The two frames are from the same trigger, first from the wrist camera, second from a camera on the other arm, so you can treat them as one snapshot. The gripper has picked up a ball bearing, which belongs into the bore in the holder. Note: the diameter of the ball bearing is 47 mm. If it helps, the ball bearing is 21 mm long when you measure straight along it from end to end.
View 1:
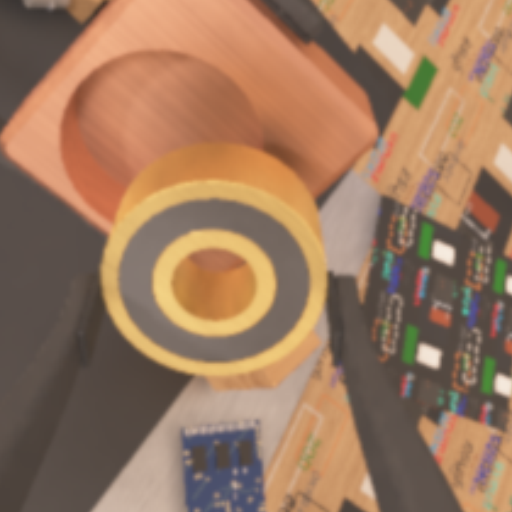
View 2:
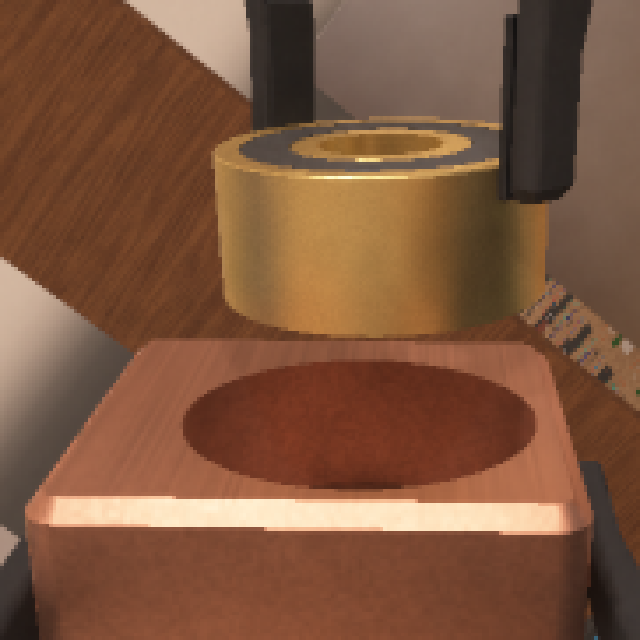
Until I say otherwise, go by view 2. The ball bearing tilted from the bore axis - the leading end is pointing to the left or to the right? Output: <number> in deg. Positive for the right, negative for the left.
+1

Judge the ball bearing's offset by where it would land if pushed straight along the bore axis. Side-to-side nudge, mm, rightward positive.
-3.5 mm

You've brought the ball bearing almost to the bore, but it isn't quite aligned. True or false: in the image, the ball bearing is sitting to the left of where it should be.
False

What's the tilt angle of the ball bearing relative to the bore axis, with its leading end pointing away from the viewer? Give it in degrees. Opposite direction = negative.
+1

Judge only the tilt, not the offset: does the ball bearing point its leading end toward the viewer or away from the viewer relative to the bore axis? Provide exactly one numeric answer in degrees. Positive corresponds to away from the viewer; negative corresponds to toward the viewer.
+1

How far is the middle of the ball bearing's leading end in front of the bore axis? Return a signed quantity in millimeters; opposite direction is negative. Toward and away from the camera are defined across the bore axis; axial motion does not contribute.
-21.0

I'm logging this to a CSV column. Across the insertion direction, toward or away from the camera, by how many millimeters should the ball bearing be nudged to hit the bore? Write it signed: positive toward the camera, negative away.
21.0
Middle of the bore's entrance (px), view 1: (161, 149)
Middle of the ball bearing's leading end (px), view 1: (218, 238)
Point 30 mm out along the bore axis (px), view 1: (146, 210)
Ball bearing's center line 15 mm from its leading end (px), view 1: (215, 271)
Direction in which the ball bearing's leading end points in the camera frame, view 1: [0.02, -0.47, 0.88]
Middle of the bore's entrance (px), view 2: (360, 416)
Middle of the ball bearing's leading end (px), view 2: (384, 285)
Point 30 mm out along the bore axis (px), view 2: (358, 193)
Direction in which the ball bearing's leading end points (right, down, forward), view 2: [0.02, 0.92, 0.40]
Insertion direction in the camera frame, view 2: [0.00, 0.93, 0.38]
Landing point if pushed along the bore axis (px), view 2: (384, 365)
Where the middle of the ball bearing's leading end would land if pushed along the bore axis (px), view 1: (220, 212)

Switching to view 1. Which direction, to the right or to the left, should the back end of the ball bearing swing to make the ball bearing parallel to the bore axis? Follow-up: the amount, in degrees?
0°
